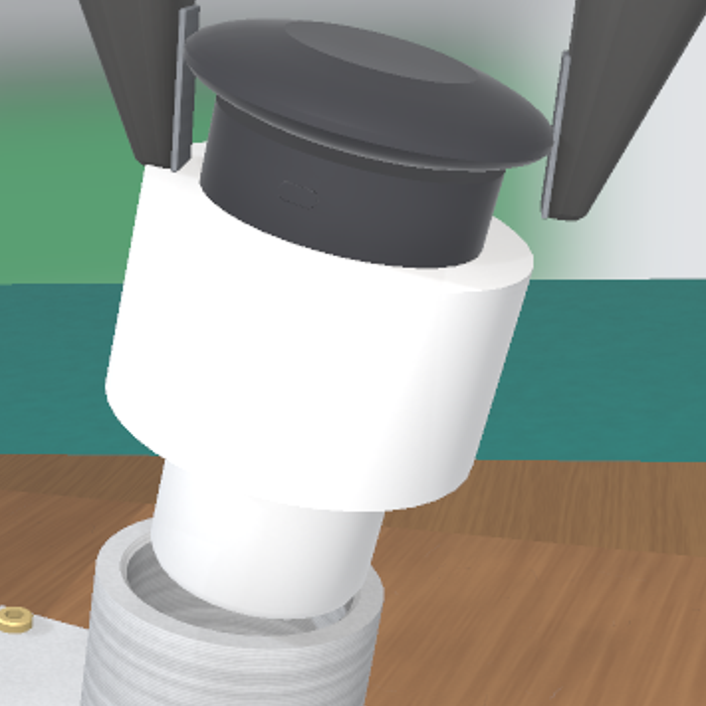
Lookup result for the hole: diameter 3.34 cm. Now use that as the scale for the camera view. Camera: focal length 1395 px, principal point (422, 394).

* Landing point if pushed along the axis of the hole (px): (253, 589)
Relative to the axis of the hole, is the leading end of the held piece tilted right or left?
Left
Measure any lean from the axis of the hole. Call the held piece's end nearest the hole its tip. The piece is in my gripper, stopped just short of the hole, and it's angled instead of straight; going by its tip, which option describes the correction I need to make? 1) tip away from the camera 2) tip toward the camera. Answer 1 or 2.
2
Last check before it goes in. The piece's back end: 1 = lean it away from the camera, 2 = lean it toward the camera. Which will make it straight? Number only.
1
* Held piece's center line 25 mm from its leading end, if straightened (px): (283, 395)
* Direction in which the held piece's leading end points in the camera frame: [-0.25, 0.88, 0.39]
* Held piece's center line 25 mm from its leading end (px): (296, 403)
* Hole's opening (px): (242, 573)
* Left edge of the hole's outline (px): (128, 558)
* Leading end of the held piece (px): (258, 557)
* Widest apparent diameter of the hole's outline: 229 px
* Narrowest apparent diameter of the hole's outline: 105 px
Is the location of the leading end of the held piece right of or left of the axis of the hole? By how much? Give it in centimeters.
0.2 cm right
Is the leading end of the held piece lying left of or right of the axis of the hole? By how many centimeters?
0.2 cm right
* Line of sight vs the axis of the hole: 63°
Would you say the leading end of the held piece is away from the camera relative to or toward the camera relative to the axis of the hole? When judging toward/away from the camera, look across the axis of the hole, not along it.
Toward
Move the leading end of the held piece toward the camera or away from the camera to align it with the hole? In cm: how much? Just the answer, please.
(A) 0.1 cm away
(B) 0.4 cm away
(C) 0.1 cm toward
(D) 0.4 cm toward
B
